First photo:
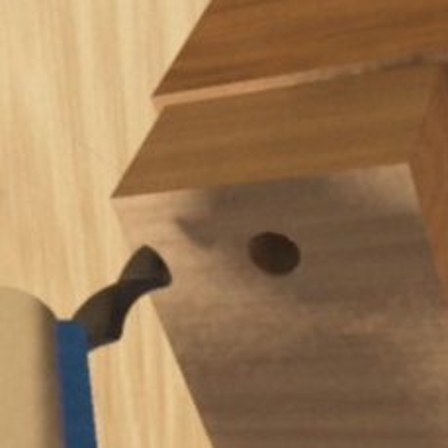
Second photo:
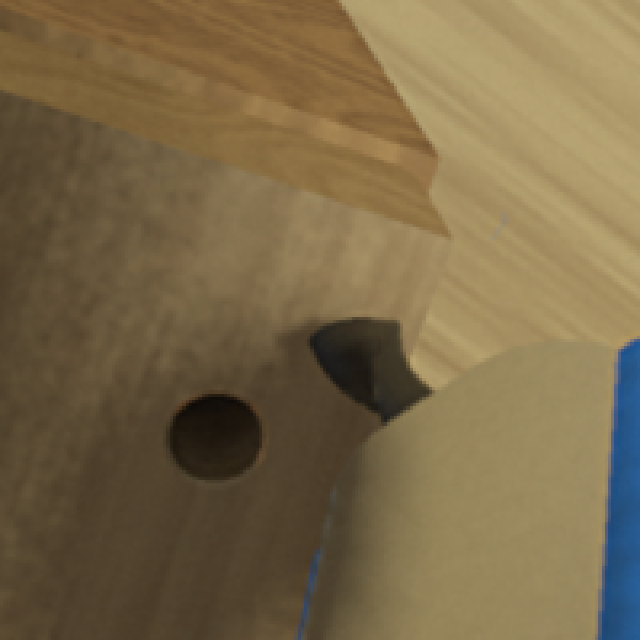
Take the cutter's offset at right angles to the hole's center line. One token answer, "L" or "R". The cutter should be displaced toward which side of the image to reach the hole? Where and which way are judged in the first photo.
R

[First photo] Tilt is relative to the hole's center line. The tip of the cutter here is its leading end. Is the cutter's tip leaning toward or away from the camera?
It's leaning away from the camera.

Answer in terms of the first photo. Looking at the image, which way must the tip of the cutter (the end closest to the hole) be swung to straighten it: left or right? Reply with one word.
left

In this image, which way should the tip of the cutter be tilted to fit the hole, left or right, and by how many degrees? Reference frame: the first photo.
Left, 8 degrees

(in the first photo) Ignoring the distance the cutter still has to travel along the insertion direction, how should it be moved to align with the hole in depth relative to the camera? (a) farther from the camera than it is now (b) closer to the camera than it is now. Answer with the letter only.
b
